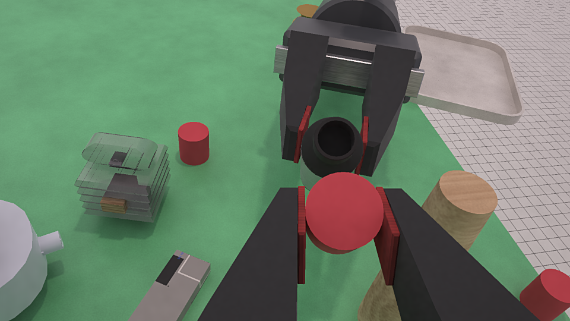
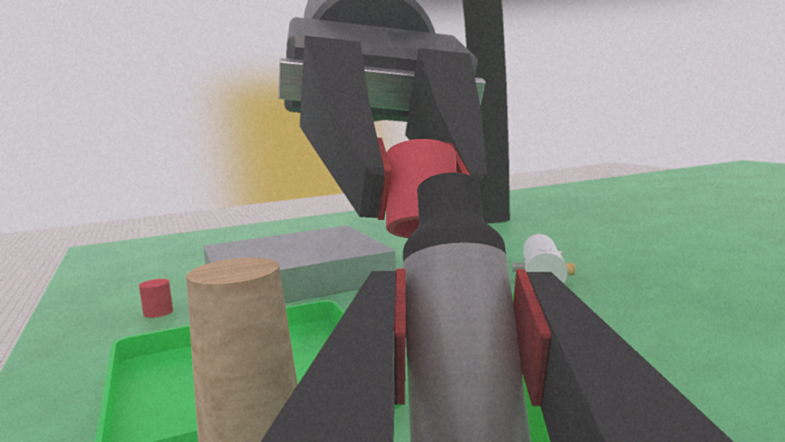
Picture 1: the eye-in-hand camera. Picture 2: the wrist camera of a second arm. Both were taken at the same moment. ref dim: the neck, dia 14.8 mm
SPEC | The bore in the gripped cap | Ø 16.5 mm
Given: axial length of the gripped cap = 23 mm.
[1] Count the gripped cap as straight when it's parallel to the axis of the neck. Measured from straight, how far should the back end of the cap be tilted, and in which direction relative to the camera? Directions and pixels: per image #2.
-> 7°, away from the camera
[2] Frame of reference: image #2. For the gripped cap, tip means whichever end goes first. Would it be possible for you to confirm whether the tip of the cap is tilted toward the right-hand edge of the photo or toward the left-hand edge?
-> It is tilted toward the left-hand edge.
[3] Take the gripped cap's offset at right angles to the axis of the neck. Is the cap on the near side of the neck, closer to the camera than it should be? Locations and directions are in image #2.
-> No
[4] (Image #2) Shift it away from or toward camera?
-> Toward
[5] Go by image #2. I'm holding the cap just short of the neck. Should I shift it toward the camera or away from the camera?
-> I should shift it toward the camera.
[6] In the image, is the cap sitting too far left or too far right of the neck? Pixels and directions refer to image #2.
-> Left
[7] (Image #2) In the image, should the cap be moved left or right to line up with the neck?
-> Right
